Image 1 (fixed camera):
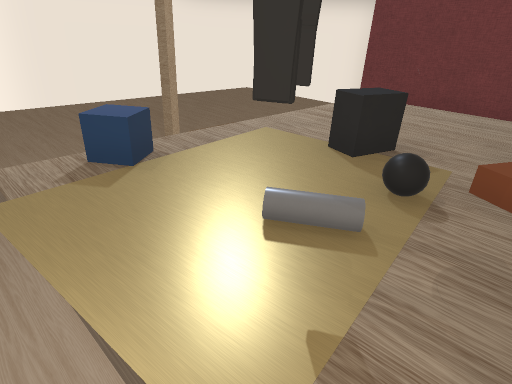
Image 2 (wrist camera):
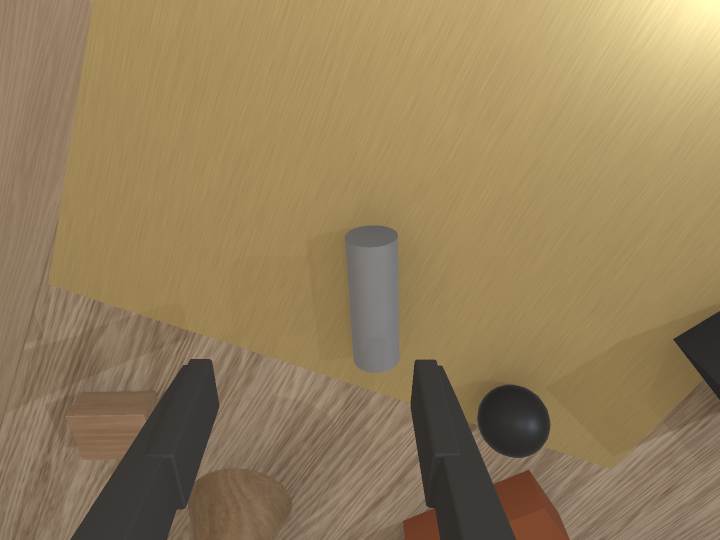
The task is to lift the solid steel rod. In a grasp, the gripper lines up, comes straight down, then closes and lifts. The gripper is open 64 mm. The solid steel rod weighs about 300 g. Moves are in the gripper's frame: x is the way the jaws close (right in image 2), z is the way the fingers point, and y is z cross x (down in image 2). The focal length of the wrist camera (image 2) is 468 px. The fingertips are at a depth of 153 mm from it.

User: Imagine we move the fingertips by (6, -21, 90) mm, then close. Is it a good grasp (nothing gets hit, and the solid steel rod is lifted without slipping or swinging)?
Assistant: No.

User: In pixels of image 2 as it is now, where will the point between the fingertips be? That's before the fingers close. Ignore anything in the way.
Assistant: (338, 220)

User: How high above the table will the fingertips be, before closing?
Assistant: 12 mm

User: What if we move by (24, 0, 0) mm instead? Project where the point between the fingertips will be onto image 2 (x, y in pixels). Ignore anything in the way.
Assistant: (386, 384)
